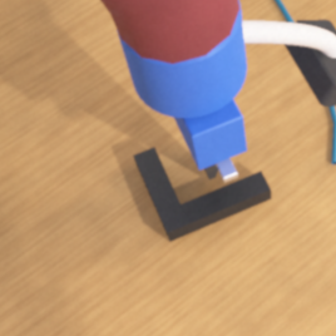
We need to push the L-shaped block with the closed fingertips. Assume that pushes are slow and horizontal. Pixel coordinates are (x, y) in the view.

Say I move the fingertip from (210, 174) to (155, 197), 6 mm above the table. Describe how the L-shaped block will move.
It slides, and turns counterclockwise by about 5° (seen from above).
